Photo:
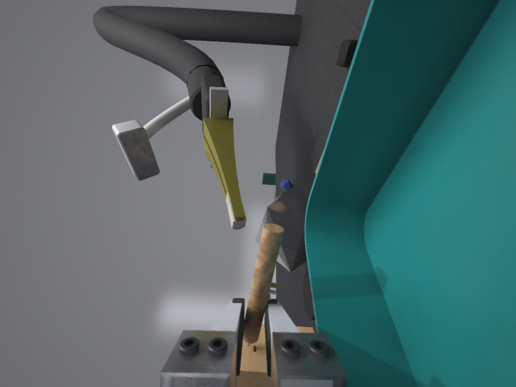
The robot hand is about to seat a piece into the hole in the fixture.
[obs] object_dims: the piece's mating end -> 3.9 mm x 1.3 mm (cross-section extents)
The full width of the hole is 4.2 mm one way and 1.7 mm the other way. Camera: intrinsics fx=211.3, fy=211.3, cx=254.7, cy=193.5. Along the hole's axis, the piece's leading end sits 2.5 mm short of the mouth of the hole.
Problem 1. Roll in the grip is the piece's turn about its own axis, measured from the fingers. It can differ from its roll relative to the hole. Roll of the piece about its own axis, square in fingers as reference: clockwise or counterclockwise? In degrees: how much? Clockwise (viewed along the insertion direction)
Hard to tell from this view: probably between 17 degrees clockwise and 23 degrees counterclockwise. A closer look or another angle would help.
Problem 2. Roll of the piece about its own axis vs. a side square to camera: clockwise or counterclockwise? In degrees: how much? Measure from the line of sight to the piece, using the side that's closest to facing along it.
Hard to tell from this view: probably between 16 degrees clockwise and 23 degrees counterclockwise. A closer look or another angle would help.
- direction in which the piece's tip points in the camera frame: [-0.18, 0.95, 0.26]
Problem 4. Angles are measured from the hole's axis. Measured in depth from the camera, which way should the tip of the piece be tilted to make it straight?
Toward the camera
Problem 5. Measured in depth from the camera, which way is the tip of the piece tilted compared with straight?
Away from the camera
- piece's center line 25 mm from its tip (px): (256, 305)
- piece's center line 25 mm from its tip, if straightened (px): (251, 299)
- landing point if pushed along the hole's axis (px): (248, 347)
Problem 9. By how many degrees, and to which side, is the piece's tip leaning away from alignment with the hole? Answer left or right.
7 degrees, left
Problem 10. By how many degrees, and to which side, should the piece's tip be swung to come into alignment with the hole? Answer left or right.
7 degrees, right
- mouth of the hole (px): (254, 348)
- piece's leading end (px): (248, 343)
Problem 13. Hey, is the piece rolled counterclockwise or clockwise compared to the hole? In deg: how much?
Hard to tell from this view: probably between 25 degrees clockwise and 15 degrees counterclockwise. I'd look again from closer, or from another side.
